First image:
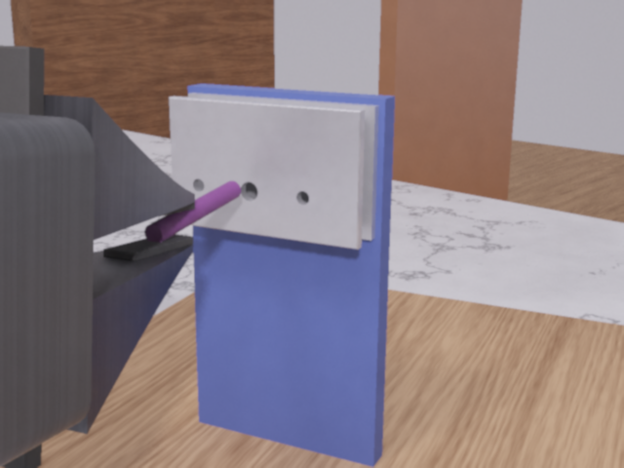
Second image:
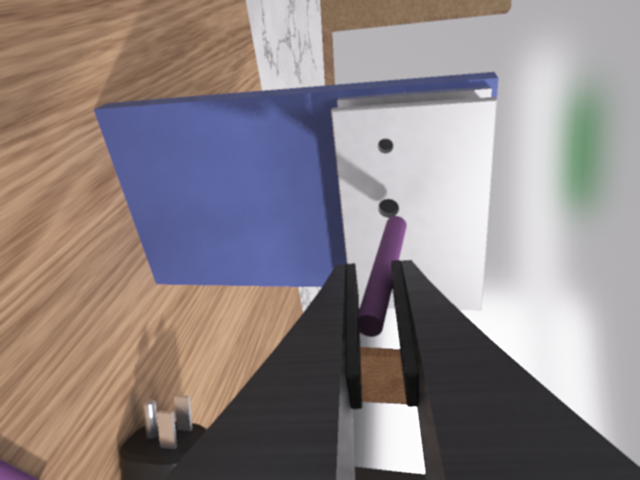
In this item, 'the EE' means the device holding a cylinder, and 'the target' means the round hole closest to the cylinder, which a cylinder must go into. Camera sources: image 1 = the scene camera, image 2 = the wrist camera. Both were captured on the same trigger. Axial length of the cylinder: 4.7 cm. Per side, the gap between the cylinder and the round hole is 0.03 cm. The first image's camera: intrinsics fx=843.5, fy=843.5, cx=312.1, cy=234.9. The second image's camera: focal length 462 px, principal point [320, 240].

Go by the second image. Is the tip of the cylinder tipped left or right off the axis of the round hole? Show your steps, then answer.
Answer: Tip at [396, 225]
30 mm back along its center line: [381, 281]
If it were straight, that would be at [391, 281]
The difference has a component of 9.9 px left
At about 3.95 px/mm, that's 9.9 / 3.95 = 2.5 mm
Its rear end leans asin(2.5 / 30) = 5° that way, so its tip points right
Answer: right
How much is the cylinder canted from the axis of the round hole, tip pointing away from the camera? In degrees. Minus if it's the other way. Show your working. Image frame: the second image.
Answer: Tip at [396, 225]
30 mm back along its center line: [381, 281]
If it were straight, that would be at [391, 281]
The difference has a component of 1.4 px away from the camera
At about 3.17 px/mm, that's 1.4 / 3.17 = 0.4 mm
Its rear end leans asin(0.4 / 30) = 1° that way, so its tip points toward the camera
Answer: -1
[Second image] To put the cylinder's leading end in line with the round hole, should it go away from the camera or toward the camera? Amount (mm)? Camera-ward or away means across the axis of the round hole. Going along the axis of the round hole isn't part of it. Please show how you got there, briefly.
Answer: The second image: tip at [396, 225], round hole at [388, 208]
The first image: tip at [233, 189], round hole at [249, 191]
Let g be the gap along the axis, d the offset away from the second image's camera, and s the offset to the right in the second image
s ≈ 3.1 mm
In the second image it looks 4.8 mm out along the axis: 0.45 g + 0.89 d - 0.02 s = 4.8
In the first image it looks 4.9 mm out along the axis: 0.54 g - 0.71 d - 0.46 s = 4.9
Solving: g = 11.4 mm, d = -0.3 mm
Answer: 0.3 mm away
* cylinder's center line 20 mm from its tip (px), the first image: [202, 206]
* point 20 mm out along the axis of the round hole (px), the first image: [220, 203]
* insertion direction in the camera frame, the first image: [0.43, -0.25, 0.87]
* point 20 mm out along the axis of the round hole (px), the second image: [384, 238]
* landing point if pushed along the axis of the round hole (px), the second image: [397, 208]
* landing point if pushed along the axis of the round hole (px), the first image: [249, 183]
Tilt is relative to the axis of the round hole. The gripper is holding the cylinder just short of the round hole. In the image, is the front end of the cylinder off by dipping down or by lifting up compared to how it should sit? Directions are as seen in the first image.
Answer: up
